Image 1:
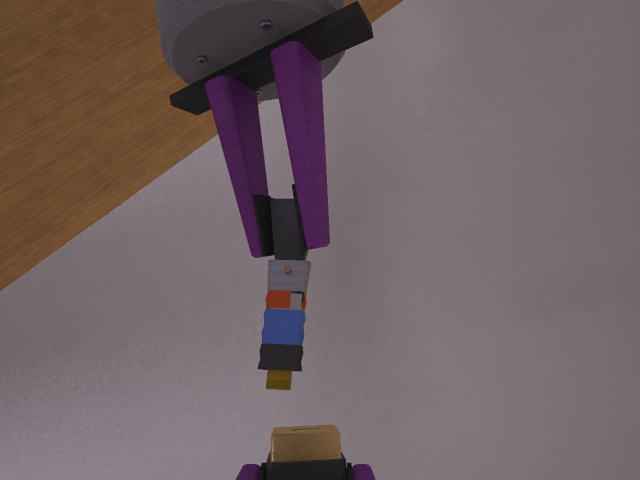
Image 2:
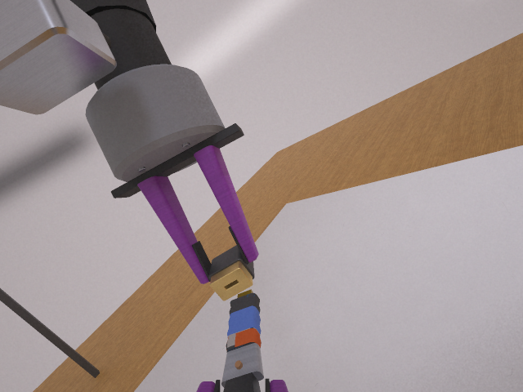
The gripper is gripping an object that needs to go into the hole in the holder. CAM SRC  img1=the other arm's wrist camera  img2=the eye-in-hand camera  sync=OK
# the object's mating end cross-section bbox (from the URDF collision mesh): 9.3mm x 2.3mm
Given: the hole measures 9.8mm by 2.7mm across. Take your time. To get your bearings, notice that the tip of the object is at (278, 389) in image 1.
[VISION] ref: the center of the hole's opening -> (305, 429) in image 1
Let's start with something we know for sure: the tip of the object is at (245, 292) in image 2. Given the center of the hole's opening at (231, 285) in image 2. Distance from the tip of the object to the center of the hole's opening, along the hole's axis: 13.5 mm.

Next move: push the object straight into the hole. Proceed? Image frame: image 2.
No. Swing the object's tail end 2.2° right and 5.1° toward the camera, pivoting on its tip. Twist it 6.8° counterclockwise, as seen from its tail end. Move the object 8.8 mm left and 4.9 mm away from the camera. Then guide it straight in.

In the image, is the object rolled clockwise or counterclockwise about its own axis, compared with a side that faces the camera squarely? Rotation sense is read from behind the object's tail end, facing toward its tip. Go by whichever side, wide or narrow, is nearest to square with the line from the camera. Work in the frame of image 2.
Counterclockwise

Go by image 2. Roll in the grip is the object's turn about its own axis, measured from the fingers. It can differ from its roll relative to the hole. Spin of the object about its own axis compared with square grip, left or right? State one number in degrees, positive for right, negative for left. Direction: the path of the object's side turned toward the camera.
-25.3

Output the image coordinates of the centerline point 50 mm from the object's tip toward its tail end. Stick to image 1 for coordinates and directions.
(289, 266)

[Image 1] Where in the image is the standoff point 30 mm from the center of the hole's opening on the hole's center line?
(304, 343)

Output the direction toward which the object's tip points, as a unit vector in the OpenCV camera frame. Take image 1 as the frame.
[-0.05, 0.91, -0.41]

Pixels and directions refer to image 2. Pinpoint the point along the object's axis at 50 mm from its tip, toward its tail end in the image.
(242, 376)

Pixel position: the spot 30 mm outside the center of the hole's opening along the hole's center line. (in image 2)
(229, 320)

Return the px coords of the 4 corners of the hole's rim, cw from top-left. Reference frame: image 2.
(224, 287), (236, 280), (238, 283), (226, 290)

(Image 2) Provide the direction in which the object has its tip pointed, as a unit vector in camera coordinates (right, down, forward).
[-0.03, -0.43, 0.90]

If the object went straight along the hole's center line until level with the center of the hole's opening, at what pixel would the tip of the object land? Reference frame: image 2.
(245, 278)

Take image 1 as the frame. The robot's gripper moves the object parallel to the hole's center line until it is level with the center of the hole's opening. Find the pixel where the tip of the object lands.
(277, 429)

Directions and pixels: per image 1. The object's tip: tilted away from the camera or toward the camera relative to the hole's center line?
Toward
